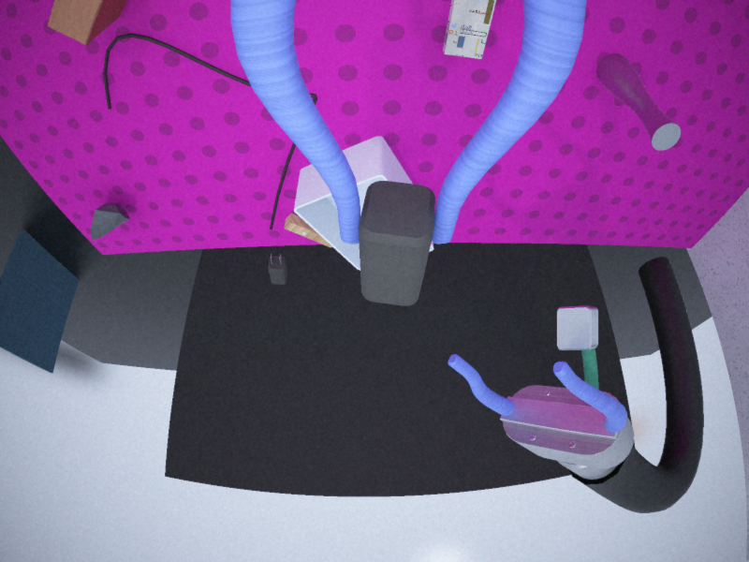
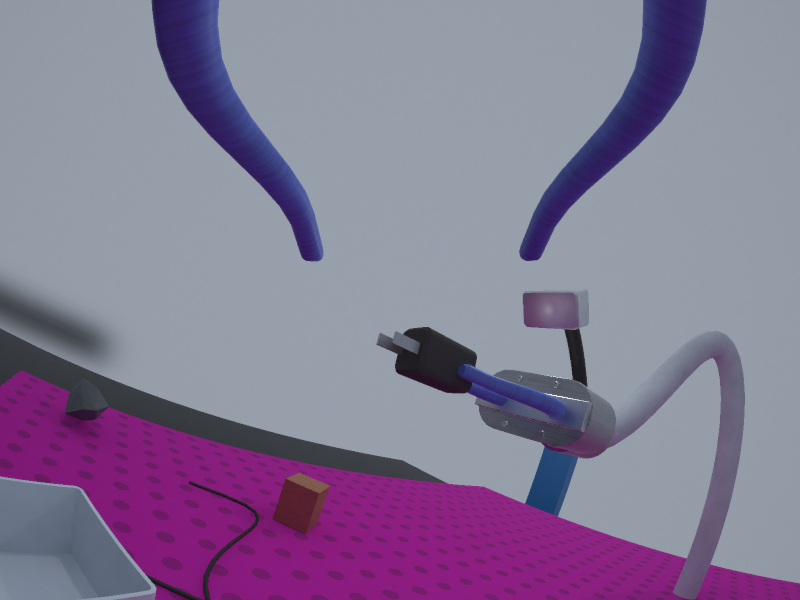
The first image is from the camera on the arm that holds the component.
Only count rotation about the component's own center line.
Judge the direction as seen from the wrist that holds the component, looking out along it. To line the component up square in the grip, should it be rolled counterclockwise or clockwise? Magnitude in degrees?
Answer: counterclockwise, 9°
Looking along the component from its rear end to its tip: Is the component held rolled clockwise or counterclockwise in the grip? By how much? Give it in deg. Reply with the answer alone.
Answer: clockwise, 9°
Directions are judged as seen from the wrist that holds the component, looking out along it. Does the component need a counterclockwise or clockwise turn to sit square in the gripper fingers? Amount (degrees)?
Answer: counterclockwise, 9°
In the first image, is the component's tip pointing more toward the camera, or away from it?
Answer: away
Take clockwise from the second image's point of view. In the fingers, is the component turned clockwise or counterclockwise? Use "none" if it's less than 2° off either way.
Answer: counterclockwise
